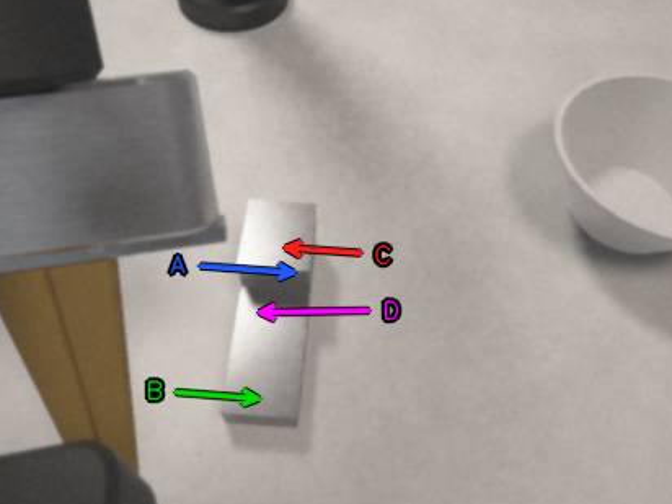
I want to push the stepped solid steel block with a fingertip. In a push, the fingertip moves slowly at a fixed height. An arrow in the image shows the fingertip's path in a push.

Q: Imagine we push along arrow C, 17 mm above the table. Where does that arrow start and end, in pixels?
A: From (359, 252) to (286, 247)

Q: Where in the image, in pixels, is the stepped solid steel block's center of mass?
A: (275, 294)

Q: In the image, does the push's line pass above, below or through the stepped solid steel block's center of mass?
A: Above it

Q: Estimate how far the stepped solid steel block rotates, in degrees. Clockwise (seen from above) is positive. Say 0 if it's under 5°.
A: -21
